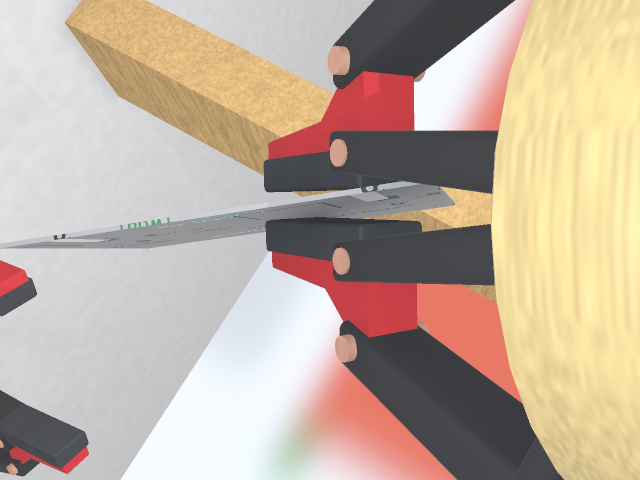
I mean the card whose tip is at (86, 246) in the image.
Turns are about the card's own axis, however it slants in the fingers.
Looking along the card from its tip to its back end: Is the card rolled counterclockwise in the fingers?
Yes
